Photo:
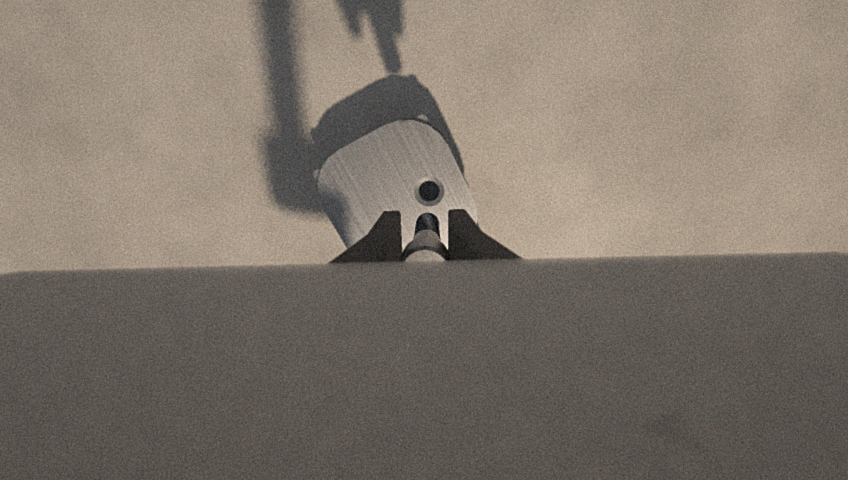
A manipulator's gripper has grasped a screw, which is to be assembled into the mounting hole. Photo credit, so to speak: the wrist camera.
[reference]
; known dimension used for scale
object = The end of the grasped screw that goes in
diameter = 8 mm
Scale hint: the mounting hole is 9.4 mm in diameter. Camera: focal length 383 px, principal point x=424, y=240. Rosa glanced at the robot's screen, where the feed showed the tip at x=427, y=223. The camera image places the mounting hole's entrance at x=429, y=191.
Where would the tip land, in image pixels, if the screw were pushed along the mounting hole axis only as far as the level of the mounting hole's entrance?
x=429, y=195
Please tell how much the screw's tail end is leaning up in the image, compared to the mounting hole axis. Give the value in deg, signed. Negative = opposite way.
-1
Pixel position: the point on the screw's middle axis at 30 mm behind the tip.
x=425, y=258
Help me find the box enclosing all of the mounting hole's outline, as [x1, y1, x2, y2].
[418, 181, 439, 202]
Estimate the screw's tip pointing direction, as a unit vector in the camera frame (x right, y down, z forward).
[0.03, -0.34, 0.94]
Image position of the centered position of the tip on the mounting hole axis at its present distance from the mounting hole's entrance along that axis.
x=427, y=219
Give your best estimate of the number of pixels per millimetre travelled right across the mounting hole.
2.3
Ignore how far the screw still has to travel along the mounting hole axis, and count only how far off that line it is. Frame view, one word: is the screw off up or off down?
down
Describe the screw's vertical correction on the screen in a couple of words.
Move it up
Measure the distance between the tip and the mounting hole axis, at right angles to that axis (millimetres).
1 mm
